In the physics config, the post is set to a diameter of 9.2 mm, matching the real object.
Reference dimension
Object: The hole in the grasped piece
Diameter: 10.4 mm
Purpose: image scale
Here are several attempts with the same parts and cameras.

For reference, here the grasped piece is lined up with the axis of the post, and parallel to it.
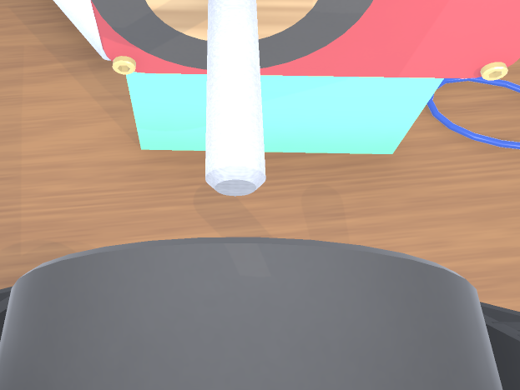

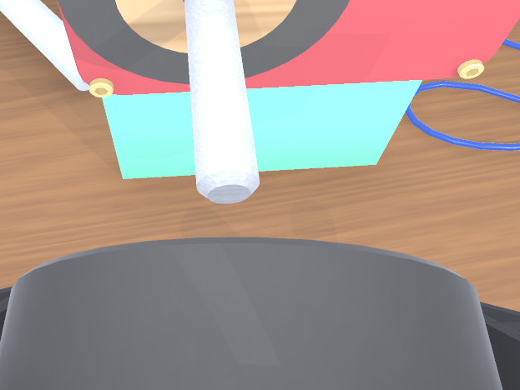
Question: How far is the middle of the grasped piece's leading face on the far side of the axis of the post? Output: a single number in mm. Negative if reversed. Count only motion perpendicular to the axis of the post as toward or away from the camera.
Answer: 3.8

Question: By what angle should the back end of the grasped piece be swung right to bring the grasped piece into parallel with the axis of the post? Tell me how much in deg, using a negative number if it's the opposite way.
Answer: 5

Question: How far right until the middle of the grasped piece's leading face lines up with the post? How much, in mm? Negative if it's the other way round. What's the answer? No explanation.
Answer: 0.4
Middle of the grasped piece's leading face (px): (237, 304)

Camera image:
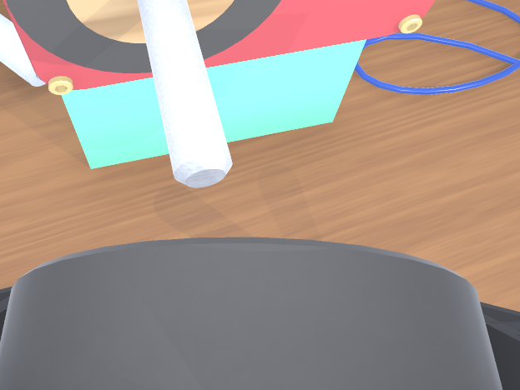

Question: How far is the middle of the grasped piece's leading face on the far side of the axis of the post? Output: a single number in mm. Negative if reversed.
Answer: 0.6

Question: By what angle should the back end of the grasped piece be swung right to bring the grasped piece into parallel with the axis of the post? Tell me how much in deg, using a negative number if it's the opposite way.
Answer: 14

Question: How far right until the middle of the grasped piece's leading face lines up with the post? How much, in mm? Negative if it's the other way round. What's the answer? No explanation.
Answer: -0.2
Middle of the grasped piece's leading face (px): (237, 304)

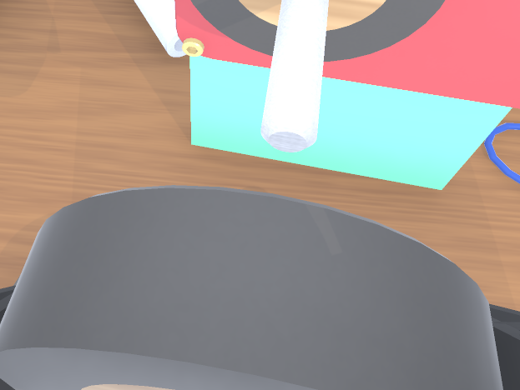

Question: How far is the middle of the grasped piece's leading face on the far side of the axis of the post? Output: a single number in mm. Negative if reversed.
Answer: -0.5

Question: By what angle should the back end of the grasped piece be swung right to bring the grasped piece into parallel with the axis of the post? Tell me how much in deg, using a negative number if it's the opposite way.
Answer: -1

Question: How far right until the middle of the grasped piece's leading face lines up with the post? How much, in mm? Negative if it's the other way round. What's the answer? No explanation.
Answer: 2.8
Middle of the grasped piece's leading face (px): (247, 295)

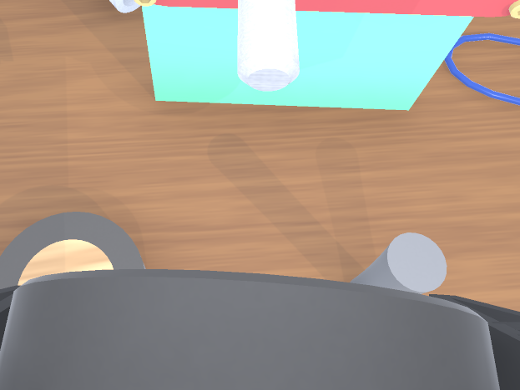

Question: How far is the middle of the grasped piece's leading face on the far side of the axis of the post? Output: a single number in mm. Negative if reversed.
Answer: 8.7

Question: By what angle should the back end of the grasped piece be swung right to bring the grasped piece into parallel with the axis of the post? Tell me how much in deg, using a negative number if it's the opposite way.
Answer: 2

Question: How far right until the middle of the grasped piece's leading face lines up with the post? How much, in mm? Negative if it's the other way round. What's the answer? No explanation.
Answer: 4.2
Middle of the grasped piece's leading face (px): (240, 311)

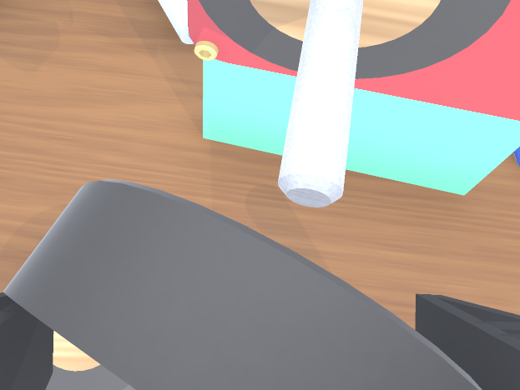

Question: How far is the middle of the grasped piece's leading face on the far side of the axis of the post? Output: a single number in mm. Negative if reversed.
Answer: 3.0

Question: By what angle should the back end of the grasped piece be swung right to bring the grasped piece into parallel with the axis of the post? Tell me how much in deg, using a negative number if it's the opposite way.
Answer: 16

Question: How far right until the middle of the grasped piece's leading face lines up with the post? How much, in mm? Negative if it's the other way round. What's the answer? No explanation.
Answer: 3.8
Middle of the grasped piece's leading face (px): (262, 308)

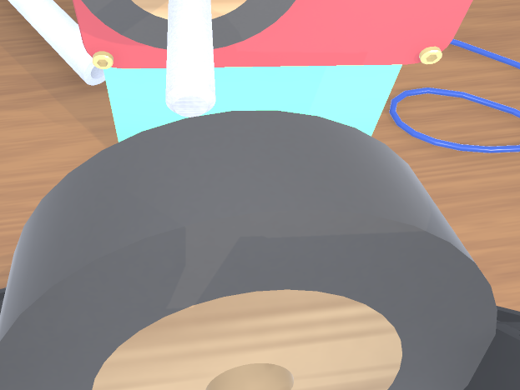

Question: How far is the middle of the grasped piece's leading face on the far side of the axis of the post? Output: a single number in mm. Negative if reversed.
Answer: -1.3

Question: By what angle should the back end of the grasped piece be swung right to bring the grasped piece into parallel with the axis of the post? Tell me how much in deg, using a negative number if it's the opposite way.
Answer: -6

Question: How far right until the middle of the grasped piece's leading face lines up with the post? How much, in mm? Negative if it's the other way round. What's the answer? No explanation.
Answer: -5.0
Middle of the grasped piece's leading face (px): (227, 274)
